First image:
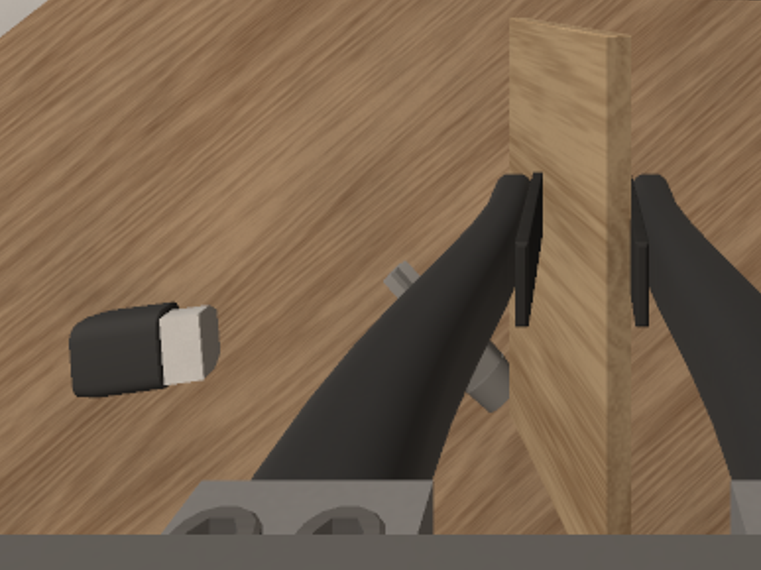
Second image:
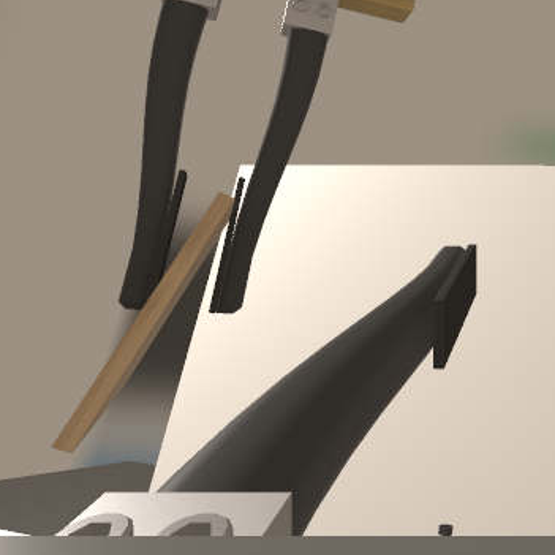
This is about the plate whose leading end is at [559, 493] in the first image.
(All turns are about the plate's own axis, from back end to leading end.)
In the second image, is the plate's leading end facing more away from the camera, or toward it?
Toward
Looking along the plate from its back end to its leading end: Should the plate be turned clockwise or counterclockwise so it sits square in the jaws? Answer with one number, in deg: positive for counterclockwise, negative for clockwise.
-19.5
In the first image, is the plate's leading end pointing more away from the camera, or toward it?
Away
